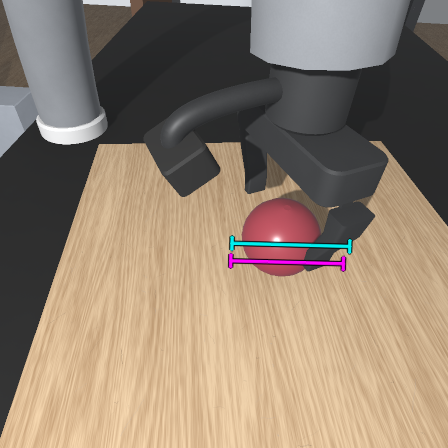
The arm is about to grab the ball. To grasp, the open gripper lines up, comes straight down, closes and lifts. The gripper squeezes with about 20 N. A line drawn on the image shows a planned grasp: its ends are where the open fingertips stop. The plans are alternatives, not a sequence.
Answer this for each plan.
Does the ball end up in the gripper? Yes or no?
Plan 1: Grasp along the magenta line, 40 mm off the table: No
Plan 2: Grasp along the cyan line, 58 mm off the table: No
